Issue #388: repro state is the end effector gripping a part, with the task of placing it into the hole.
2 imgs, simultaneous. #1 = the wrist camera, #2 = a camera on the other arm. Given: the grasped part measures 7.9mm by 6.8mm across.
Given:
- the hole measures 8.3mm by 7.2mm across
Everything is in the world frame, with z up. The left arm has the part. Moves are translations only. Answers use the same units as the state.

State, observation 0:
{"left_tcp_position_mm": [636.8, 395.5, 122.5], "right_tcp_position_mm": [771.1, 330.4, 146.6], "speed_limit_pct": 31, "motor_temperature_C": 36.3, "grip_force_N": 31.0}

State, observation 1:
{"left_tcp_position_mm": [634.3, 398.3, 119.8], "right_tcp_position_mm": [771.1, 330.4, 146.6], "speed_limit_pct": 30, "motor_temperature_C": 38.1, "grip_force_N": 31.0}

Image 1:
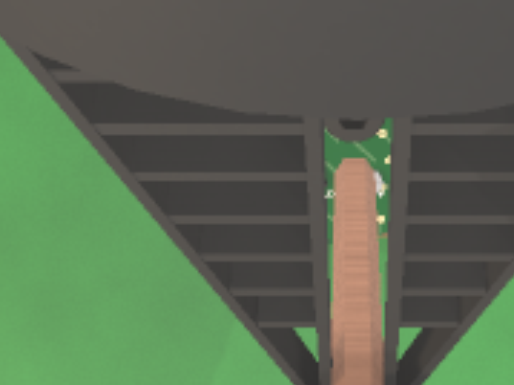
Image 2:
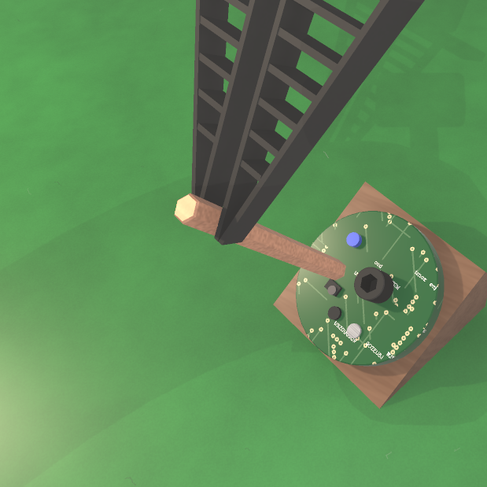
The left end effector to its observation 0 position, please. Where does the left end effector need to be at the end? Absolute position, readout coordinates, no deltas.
[636.8, 395.5, 122.5]
